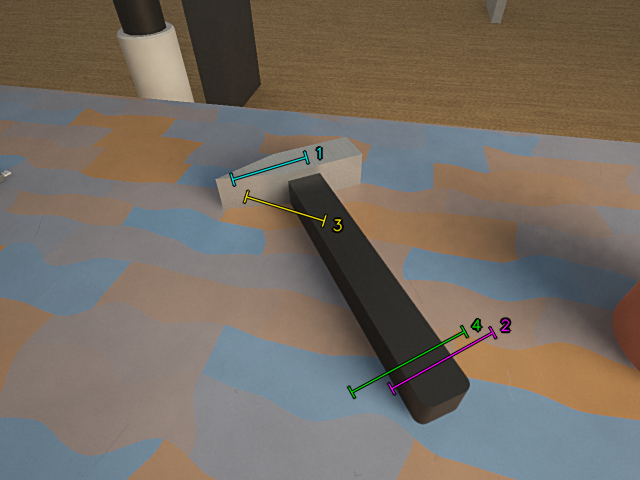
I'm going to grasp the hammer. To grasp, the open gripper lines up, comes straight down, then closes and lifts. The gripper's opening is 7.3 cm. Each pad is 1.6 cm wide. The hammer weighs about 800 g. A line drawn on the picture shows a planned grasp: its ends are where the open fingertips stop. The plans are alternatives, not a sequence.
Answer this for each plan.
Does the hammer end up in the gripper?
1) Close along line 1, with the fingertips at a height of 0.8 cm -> No
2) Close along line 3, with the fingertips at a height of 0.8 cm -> No
